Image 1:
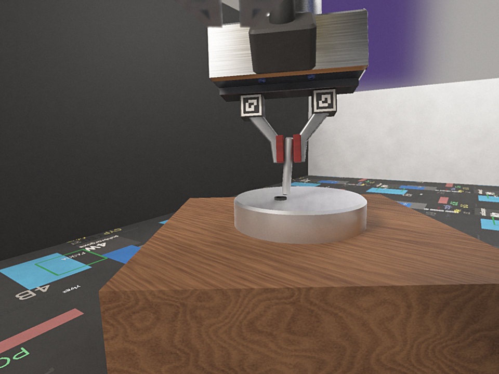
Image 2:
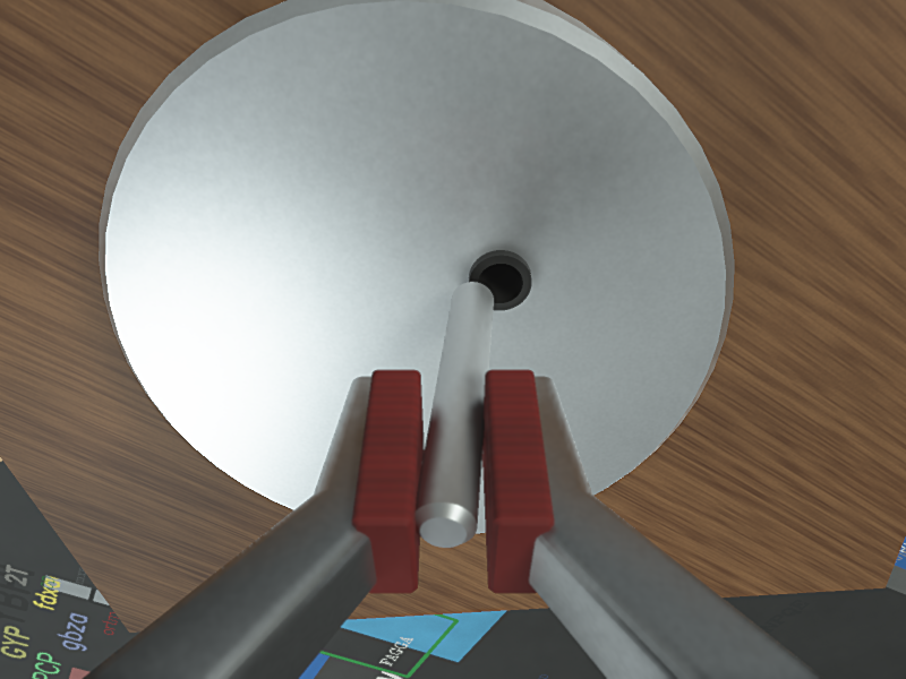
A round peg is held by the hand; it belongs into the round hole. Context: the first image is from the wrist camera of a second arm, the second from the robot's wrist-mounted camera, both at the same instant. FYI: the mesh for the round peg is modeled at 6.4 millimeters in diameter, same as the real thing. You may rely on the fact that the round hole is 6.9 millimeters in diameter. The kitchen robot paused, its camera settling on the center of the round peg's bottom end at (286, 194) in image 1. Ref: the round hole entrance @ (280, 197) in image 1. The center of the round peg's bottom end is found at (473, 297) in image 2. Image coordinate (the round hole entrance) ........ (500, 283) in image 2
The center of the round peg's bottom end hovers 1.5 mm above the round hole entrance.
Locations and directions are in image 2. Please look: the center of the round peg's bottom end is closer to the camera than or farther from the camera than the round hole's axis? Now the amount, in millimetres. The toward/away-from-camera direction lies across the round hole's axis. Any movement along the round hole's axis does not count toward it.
1.3 mm farther
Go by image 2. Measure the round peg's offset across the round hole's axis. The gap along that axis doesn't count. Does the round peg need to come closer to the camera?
Yes.
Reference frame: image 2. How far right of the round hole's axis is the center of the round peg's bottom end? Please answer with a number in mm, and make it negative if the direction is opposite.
-4.2
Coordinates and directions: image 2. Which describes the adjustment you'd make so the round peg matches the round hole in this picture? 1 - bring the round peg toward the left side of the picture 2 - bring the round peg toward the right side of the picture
2
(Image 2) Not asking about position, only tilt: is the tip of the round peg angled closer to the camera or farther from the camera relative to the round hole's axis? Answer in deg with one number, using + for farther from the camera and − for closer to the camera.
-1
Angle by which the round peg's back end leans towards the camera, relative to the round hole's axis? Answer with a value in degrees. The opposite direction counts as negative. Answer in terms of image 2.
-1
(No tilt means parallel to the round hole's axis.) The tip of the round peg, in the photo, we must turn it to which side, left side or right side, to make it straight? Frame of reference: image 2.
left
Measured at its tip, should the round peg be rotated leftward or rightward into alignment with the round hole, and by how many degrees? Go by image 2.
Leftward, 4°
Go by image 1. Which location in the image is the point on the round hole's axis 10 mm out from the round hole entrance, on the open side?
(280, 184)
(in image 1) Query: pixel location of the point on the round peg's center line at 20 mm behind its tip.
(287, 168)
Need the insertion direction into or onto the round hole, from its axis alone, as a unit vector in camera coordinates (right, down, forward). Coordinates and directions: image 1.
[0.02, 0.99, 0.16]
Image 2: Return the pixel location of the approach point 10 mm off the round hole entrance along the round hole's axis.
(502, 318)
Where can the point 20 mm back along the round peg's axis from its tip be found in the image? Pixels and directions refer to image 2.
(462, 378)
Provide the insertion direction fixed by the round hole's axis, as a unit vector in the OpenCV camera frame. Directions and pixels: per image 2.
[0.03, -0.55, 0.83]
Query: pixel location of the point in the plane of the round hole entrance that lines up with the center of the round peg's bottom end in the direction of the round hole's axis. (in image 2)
(473, 292)
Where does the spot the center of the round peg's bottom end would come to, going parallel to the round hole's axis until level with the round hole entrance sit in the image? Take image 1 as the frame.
(286, 196)
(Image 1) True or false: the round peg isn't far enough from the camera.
False
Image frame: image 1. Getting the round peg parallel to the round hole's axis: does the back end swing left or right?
Left
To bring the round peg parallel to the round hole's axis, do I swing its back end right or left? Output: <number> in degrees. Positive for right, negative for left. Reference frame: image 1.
-4
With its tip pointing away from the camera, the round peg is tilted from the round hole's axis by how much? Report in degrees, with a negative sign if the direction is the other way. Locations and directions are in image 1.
-1
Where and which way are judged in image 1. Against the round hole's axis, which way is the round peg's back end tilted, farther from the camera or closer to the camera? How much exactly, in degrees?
1 degree farther
